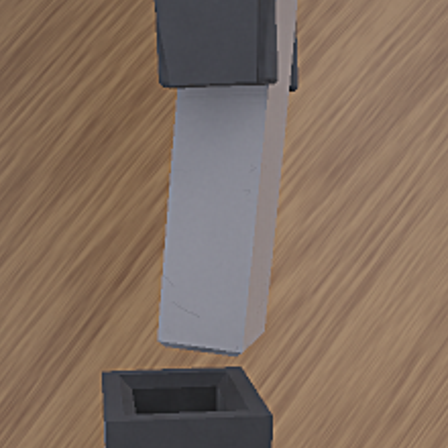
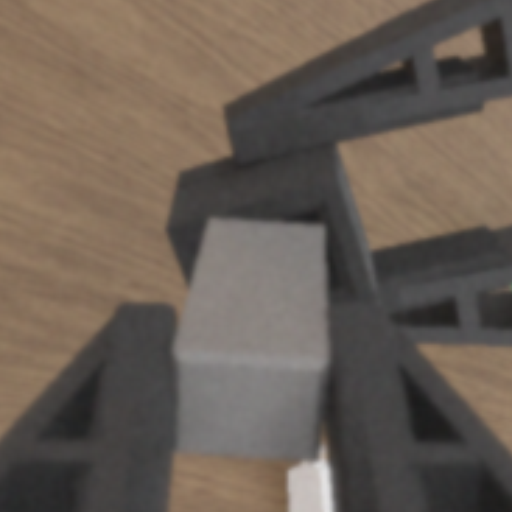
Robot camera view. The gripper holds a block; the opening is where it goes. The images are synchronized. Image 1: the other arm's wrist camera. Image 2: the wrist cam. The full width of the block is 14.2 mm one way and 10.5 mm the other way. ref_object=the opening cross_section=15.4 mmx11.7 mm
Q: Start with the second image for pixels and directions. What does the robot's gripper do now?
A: Tilt the block's back end 5.0° away from the camera, pivoting on its tip. Twist it 21.3° counterclockwise, as seen from its back end. Move the block 1 mm right and 4 mm away from the camera. Then push it straight in.
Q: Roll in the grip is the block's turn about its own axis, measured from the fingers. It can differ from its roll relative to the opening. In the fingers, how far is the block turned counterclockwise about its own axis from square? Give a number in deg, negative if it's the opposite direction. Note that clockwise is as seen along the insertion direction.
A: -2.7
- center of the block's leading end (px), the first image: (212, 341)
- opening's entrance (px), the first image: (179, 391)
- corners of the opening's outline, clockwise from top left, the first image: (131, 377), (216, 374), (233, 406), (137, 410)
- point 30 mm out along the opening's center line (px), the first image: (177, 156)
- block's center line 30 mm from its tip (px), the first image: (234, 105)
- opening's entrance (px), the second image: (274, 270)
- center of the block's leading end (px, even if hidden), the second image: (264, 260)
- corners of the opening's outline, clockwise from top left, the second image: (204, 247), (317, 214), (342, 292), (233, 324)
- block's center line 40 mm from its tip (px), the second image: (250, 386)
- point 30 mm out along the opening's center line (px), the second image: (272, 376)
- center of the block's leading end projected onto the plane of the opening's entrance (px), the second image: (265, 241)
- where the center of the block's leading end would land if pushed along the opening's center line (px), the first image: (212, 390)
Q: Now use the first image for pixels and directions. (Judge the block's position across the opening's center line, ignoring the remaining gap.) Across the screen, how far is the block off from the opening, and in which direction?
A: 4 mm to the right
